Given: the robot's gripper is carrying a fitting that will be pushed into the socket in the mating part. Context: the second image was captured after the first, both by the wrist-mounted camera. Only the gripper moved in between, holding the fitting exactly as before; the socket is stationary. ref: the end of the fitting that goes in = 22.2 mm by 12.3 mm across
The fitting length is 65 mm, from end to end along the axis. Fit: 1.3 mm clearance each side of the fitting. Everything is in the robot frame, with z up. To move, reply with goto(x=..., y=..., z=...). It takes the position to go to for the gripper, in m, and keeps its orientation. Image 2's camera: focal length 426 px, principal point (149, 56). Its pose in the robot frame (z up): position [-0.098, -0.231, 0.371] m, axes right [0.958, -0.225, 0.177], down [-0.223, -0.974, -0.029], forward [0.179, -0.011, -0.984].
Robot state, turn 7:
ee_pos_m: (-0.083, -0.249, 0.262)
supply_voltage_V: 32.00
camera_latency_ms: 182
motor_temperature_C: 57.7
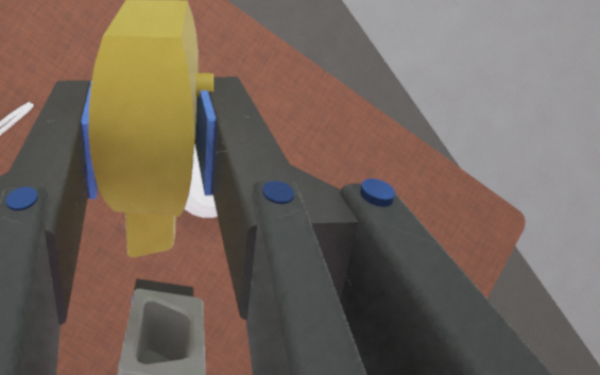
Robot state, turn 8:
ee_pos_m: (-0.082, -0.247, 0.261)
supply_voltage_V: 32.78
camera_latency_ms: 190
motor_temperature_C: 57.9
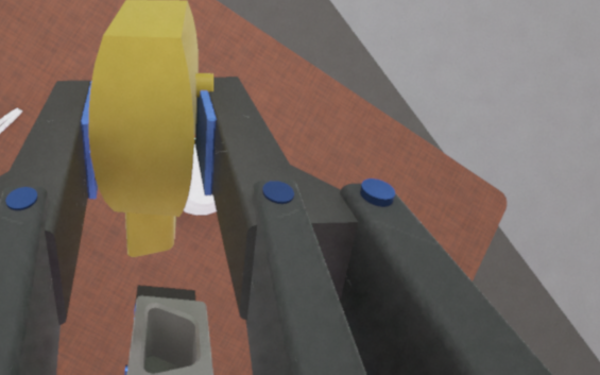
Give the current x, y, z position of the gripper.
(-0.082, -0.247, 0.261)

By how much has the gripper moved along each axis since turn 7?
(0.001, 0.002, -0.001)

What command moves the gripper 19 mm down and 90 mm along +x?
goto(x=0.008, y=-0.247, z=0.242)
